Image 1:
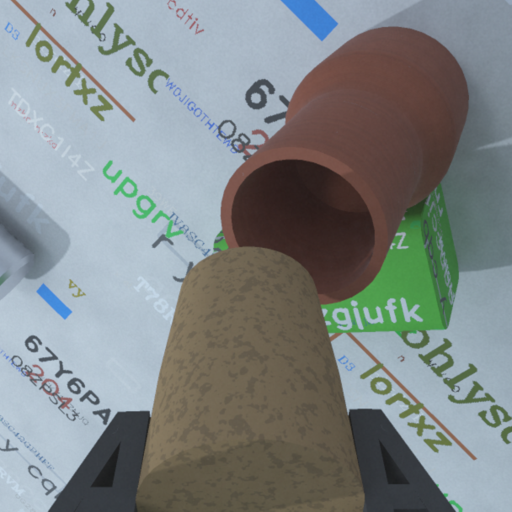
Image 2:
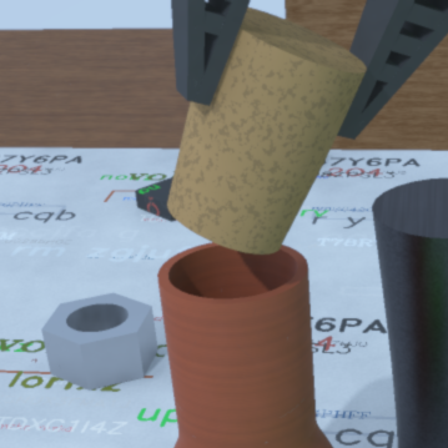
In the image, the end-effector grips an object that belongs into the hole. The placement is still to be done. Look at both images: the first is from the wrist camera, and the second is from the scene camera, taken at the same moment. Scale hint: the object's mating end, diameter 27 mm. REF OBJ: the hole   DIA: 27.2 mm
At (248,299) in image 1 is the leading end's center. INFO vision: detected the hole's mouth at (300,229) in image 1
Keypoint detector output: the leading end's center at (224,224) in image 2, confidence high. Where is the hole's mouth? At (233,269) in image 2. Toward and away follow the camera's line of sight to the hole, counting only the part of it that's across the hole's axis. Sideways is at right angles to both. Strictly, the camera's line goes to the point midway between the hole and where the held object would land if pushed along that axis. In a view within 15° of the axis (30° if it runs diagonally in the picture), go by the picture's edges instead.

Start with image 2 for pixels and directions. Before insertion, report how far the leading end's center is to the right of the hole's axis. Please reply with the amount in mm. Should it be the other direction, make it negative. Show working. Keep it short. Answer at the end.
Leading end at (224,224), hole at (233,269)
Gap along the axis ≈ 13.8 mm
Pushed straight in, it lands at (231,288)
Its miss has a component of 3.6 px to the left
Scale that way ≈ 4.86 px/mm
Offset = 3.6 / 4.86 = 0.7 mm
So: -0.7
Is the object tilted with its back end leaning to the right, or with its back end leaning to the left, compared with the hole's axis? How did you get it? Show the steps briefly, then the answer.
Leading end at (224,224)
30 mm back along its center line: (278,76)
If it were straight, that would be at (209,66)
The difference has a component of 68.4 px to the right
At about 5.52 px/mm, that's 68.4 / 5.52 = 12.4 mm
Its back end leans asin(12.4 / 30) = 24° that way, so its leading end points to the left
So: right
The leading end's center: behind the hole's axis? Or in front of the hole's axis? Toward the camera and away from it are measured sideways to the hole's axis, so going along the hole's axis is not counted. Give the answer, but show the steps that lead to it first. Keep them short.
Image 2: leading end at (224,224), hole at (233,269)
Image 1: leading end at (248,299), hole at (300,229)
Let g be the gap along the axis, d the offset away from image 2's camera, and s the offset to the right in image 2
s ≈ -0.7 mm
In image 2 it looks 8.9 mm out along the axis: 0.91 g + 0.41 d = 8.9
In image 1 it looks 14.9 mm out along the axis: 0.54 g - 0.84 d - 0.04 s = 14.9
Solving: g = 13.8 mm, d = -8.9 mm
So: in front
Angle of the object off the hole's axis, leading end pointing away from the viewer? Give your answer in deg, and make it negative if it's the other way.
-1
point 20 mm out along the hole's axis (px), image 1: (260,285)
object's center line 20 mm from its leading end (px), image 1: (249,395)
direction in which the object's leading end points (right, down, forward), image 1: [-0.01, -0.57, 0.82]
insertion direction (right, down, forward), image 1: [0.38, -0.39, 0.84]
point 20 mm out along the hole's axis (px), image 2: (224,177)
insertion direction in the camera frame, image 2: [0.04, 0.81, 0.58]
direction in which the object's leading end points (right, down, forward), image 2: [-0.37, 0.79, 0.49]
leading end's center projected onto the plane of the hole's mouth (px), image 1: (275,261)
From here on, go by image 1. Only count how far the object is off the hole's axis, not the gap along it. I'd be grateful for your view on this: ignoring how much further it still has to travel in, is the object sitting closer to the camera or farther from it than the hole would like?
farther
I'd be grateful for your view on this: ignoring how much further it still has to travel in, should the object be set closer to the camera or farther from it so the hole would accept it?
closer
